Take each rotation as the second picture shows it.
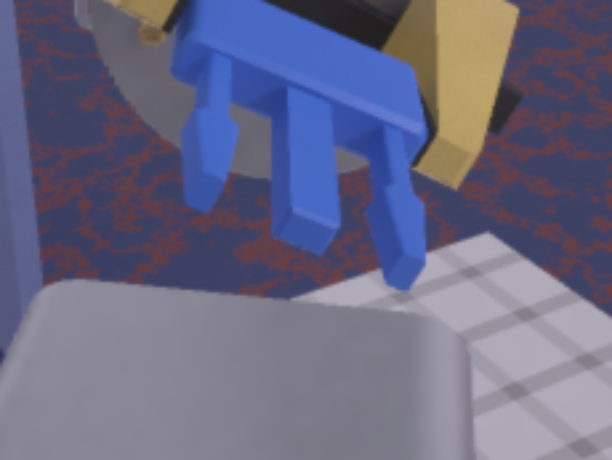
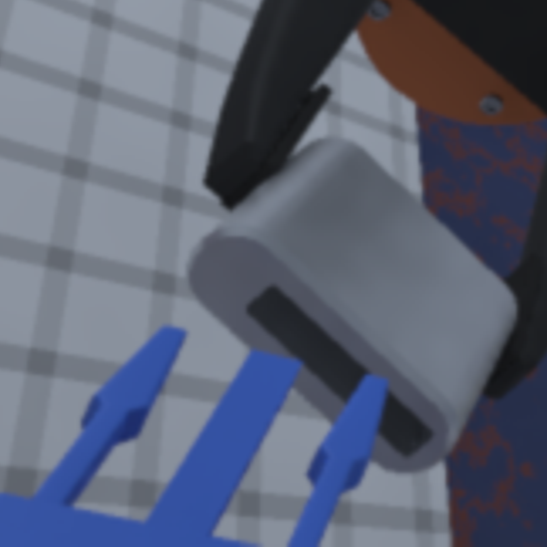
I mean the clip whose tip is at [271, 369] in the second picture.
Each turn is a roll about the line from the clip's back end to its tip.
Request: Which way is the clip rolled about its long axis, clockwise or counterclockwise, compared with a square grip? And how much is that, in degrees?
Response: clockwise, 3 degrees
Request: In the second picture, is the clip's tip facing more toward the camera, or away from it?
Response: away
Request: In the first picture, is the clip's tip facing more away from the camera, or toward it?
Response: toward
